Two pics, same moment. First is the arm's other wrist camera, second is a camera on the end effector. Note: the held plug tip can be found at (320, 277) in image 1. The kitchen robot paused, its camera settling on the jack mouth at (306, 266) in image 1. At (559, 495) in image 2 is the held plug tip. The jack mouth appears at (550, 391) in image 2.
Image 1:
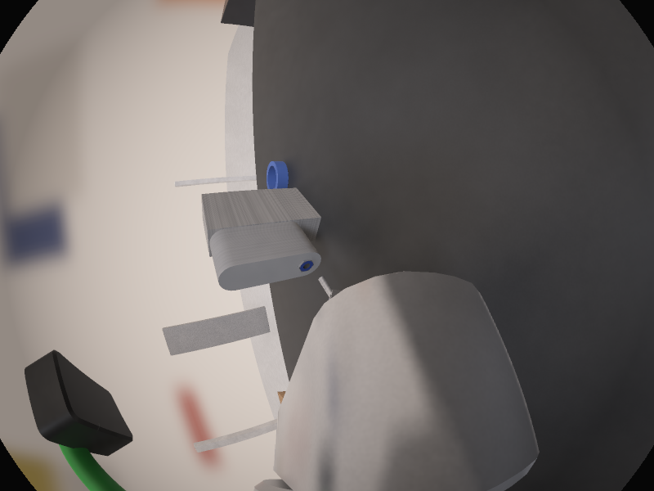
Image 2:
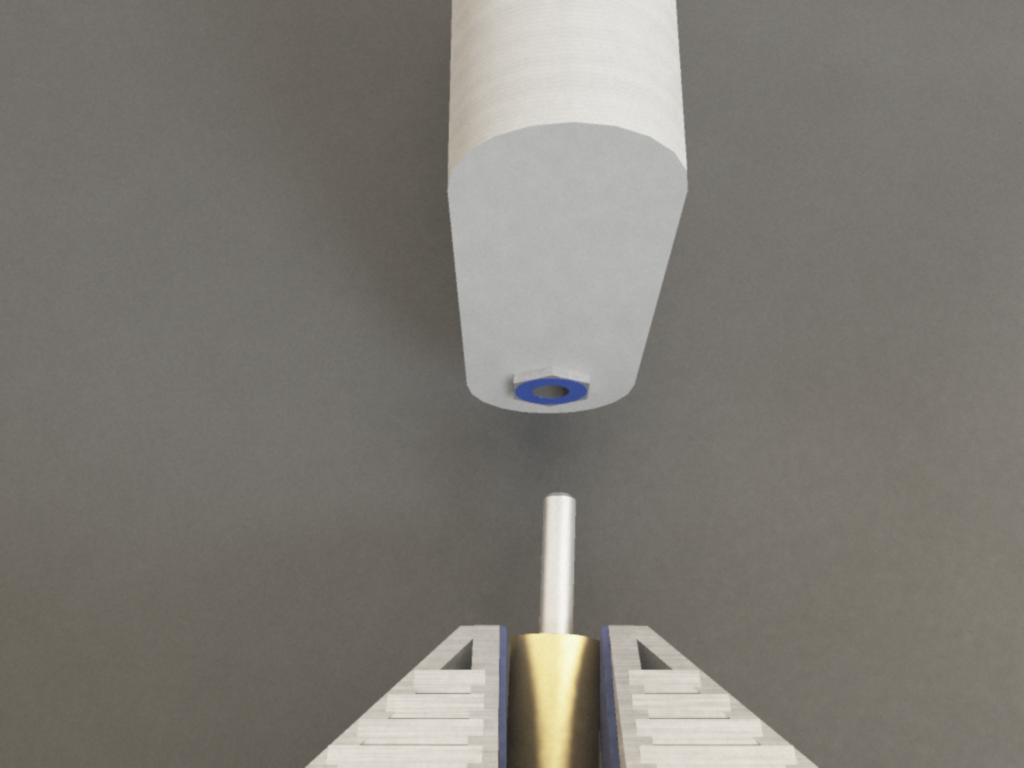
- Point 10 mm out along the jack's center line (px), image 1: (313, 277)
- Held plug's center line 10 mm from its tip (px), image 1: (328, 290)
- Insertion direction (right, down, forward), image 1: [-0.49, -0.63, 0.60]
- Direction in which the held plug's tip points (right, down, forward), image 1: [-0.48, -0.67, 0.58]
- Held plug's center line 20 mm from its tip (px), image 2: (555, 658)
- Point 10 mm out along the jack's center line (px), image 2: (551, 467)
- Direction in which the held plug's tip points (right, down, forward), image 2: [0.04, -0.93, 0.37]
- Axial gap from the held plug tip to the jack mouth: 12.6 mm
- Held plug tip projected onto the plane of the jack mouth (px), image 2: (558, 401)
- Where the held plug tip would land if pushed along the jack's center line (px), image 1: (311, 264)

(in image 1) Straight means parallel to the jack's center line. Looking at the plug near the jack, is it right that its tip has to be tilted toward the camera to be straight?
No

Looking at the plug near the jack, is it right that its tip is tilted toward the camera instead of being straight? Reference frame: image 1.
Yes

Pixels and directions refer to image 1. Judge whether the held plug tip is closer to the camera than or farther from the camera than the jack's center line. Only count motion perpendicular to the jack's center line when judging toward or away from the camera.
Farther

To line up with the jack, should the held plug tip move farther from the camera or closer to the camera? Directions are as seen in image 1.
Closer

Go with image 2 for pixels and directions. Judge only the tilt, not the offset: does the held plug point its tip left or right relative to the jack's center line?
Right
